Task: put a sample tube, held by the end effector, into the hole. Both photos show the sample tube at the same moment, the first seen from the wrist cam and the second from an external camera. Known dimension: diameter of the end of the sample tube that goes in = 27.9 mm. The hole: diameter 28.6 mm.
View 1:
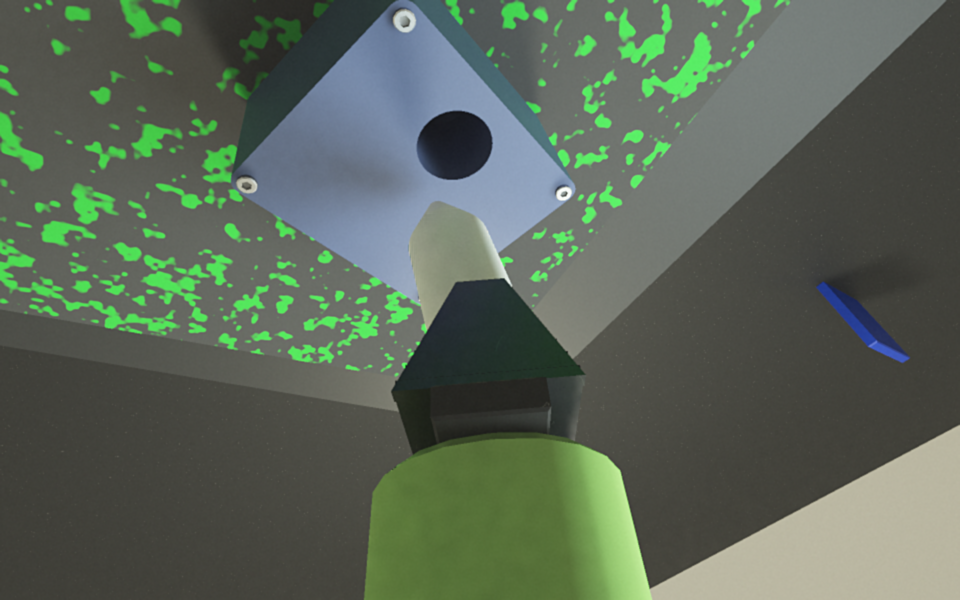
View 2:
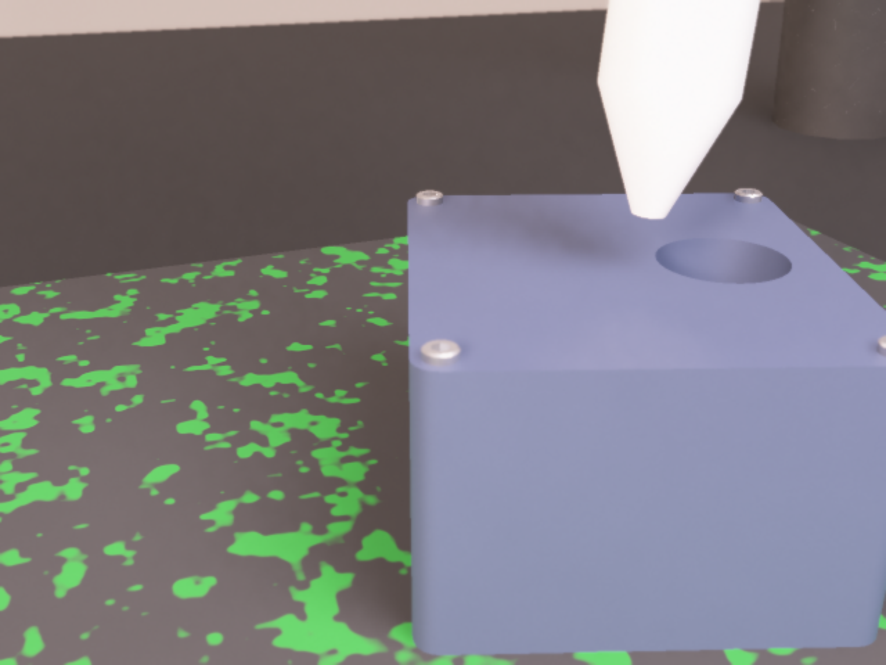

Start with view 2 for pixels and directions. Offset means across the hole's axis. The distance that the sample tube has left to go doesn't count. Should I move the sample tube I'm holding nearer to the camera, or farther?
I should move it farther.
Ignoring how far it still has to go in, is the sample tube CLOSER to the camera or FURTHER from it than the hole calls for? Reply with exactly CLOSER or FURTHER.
CLOSER
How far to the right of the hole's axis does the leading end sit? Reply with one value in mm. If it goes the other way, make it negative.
-16.0
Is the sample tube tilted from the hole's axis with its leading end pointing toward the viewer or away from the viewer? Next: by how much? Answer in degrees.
5° toward
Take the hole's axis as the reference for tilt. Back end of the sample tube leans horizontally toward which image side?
Right
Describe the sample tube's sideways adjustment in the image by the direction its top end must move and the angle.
Left, 4°
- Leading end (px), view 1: (437, 209)
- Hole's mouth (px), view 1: (455, 147)
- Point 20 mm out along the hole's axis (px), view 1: (464, 177)
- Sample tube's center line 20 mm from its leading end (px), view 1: (446, 237)
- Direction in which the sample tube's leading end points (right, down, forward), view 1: [-0.24, -0.63, 0.74]
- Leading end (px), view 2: (648, 214)
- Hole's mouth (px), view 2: (722, 259)
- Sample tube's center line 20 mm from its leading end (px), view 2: (664, 115)
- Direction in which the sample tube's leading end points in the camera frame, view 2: [-0.10, 0.94, 0.33]
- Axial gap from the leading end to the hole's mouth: 12.7 mm
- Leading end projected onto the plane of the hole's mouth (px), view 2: (643, 272)
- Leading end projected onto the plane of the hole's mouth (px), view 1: (432, 189)
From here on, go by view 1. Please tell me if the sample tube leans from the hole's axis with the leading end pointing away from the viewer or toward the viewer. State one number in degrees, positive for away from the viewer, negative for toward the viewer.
6
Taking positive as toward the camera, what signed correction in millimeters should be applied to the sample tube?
+15.7 mm
